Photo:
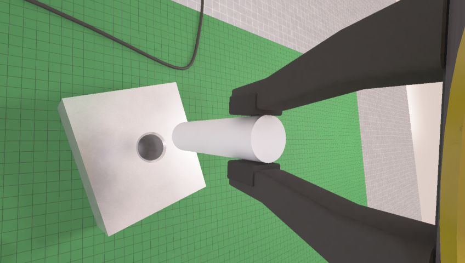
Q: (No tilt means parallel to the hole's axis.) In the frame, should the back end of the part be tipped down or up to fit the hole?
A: up
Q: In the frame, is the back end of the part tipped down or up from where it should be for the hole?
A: down
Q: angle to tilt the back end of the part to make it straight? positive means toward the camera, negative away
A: -6°
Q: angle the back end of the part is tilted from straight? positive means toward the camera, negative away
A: +6°
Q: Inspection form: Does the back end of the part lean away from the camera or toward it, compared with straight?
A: The back end leans 6° toward the camera.
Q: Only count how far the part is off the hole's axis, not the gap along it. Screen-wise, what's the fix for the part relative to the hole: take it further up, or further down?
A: Take it further down on the screen.
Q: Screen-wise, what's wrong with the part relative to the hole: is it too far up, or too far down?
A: It's too far up on the screen.
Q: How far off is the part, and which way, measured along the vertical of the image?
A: 5 mm toward the top
